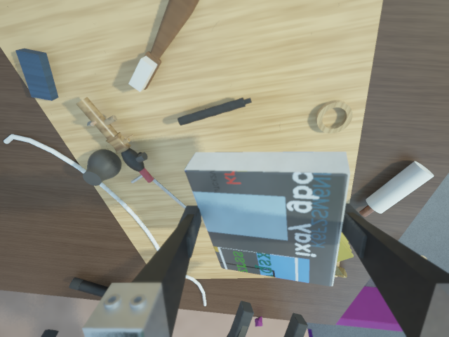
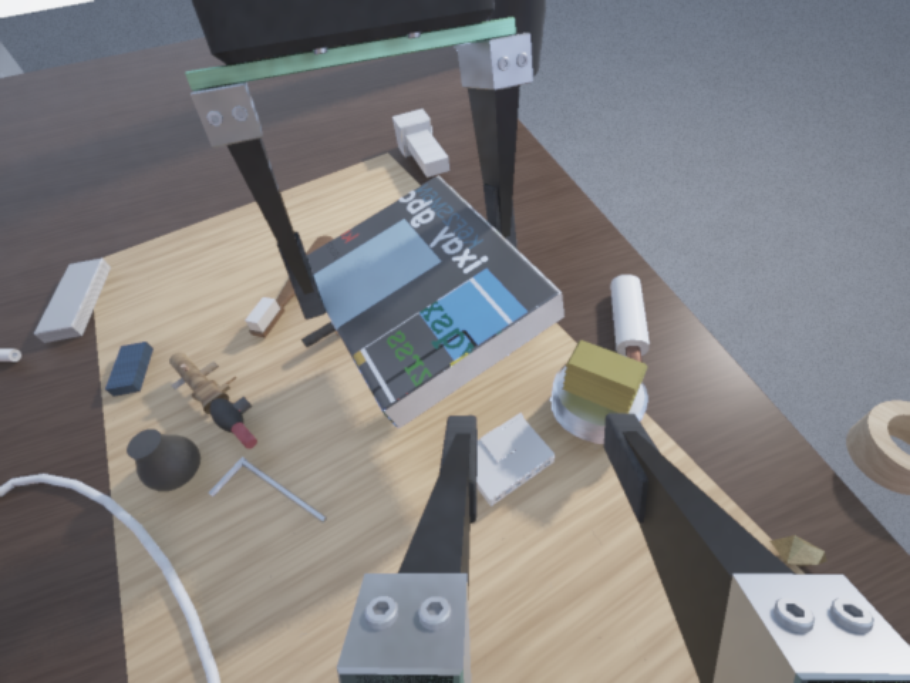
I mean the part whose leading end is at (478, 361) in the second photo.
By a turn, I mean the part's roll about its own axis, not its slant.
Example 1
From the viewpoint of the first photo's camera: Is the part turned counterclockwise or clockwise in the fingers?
clockwise

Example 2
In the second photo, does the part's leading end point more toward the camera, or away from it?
toward

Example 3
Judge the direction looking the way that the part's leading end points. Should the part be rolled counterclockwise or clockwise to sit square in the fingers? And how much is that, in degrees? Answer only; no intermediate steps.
counterclockwise, 14°

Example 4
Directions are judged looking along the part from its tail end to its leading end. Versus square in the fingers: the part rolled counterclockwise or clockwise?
clockwise
